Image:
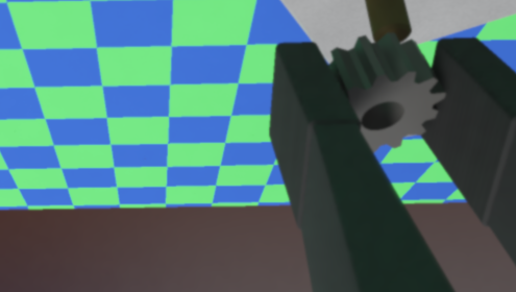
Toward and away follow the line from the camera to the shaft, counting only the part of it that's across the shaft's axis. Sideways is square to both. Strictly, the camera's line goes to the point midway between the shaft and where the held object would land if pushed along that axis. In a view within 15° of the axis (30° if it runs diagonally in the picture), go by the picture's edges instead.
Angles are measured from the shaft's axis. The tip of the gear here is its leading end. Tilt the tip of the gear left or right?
Right
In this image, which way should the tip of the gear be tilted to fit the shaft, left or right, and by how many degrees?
Right, 10.2 degrees
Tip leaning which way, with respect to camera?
Away from the camera.
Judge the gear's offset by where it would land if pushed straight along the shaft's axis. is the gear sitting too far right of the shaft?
no
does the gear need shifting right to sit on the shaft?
yes
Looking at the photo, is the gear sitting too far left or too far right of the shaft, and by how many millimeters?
Too far left, 6.6 mm
